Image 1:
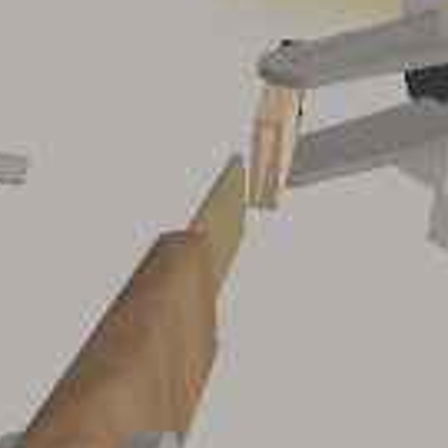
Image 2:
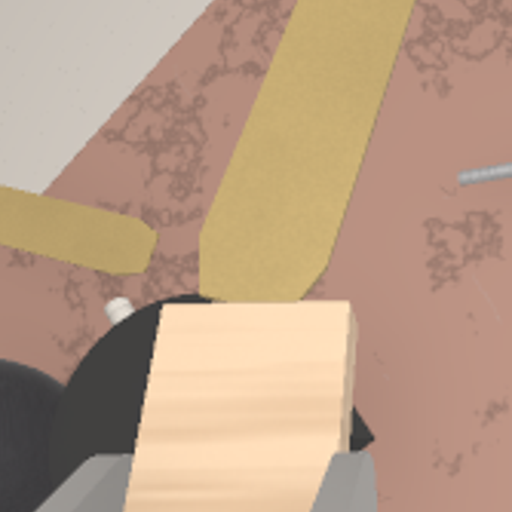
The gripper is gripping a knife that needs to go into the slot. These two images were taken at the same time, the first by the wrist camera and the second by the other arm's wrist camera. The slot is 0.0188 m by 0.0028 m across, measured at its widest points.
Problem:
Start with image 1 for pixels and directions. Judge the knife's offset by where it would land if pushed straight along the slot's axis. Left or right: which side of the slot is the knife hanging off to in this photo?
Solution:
left
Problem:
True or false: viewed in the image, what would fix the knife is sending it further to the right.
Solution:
True
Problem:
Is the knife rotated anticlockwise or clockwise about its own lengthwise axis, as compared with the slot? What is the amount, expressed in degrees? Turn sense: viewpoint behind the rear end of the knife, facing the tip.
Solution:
Anticlockwise, 8°
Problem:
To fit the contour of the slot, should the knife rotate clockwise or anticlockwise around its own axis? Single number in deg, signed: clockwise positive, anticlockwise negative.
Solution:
8
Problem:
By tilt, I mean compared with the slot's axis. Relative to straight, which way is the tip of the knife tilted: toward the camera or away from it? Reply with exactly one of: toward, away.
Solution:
away
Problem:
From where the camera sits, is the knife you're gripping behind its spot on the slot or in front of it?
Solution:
Behind
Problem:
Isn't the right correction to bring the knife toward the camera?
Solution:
Yes
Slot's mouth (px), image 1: [266, 165]
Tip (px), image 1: [243, 184]
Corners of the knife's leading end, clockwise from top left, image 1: [240, 158], [244, 158], [246, 209], [242, 209]
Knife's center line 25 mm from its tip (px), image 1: [227, 216]
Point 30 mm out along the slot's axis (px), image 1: [246, 231]
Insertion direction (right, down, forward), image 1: [0.06, -0.44, 0.90]
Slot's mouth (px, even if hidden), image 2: [262, 312]
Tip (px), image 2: [243, 306]
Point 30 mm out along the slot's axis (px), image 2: [287, 119]
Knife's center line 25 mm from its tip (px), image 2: [301, 151]
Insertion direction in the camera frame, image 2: [0.00, 0.85, -0.53]
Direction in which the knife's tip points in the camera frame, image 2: [-0.21, 0.84, -0.50]
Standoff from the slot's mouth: 3 mm
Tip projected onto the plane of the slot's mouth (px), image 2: [240, 327]
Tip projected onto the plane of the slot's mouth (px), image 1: [245, 178]
